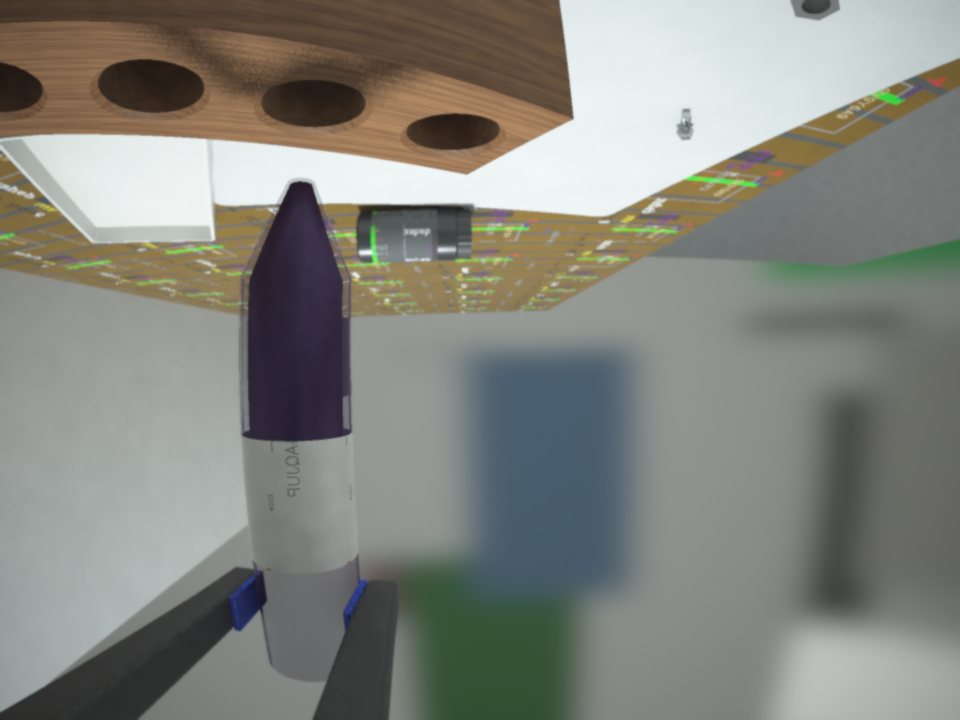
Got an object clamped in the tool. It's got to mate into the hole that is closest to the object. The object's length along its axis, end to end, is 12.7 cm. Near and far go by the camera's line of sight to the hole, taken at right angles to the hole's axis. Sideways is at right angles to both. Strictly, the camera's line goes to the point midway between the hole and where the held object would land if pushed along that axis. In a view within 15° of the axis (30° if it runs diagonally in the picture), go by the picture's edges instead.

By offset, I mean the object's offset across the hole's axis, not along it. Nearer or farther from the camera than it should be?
nearer
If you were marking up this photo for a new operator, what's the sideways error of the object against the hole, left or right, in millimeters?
Left, 1.8 mm
